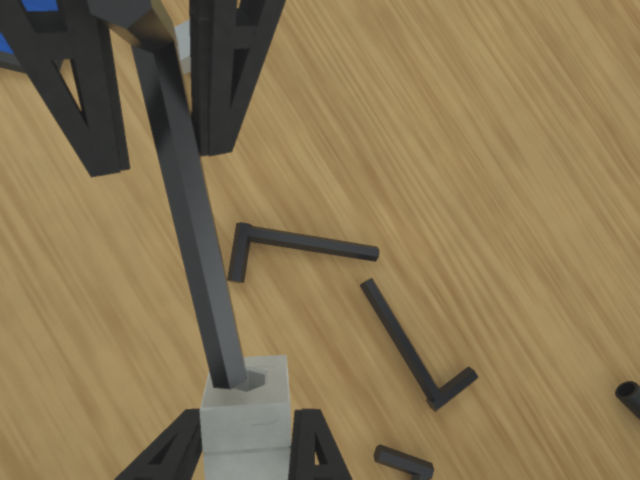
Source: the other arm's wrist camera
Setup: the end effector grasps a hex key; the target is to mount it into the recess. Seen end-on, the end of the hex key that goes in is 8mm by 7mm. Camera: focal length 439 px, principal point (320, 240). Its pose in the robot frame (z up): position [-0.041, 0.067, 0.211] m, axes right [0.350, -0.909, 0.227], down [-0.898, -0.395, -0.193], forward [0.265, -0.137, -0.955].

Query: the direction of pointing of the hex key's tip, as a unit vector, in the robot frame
[-0.73, -0.54, -0.42]
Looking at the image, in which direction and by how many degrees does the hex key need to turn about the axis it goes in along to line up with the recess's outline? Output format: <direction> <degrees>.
clockwise 5
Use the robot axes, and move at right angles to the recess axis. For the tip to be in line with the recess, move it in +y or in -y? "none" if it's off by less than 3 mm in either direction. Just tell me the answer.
none
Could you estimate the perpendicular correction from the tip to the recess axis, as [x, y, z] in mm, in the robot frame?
[4.1, -2.4, -5.1]
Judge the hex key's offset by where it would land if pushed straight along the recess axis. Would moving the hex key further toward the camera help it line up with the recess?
No
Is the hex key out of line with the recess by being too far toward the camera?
Yes
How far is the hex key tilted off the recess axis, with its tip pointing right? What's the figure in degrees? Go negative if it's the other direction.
8
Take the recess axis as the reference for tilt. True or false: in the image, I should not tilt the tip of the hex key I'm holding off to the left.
False
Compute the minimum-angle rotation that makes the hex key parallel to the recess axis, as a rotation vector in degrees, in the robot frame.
[4, 1, -7]
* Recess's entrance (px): (247, 378)
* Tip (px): (230, 380)
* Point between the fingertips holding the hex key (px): (163, 157)
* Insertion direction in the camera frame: [-0.01, 0.96, 0.27]
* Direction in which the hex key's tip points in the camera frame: [0.14, 0.95, 0.28]
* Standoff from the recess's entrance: 3.8 mm
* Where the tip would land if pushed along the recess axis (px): (231, 395)
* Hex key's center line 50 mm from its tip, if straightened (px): (217, 137)
